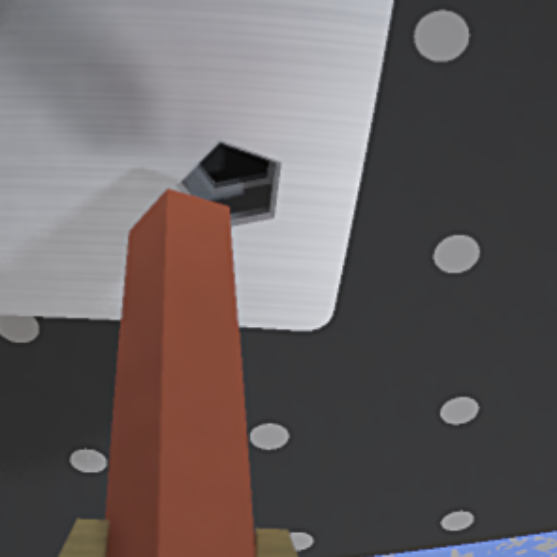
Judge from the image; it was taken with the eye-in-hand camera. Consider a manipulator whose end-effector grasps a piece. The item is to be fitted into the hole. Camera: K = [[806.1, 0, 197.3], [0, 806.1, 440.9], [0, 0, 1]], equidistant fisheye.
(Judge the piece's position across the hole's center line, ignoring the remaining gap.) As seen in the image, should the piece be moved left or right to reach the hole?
Right
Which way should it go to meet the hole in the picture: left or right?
Right
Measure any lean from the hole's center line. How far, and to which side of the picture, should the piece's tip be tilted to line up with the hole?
3° to the right
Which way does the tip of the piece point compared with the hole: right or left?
Left
